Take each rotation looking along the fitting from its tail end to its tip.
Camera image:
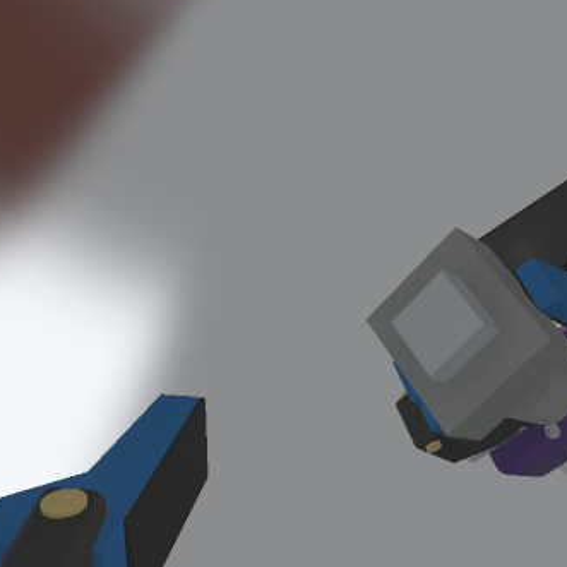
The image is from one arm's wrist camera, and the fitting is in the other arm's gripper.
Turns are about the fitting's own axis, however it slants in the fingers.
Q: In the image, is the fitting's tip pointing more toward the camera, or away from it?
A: Toward
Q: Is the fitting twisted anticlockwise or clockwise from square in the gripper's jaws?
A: Clockwise
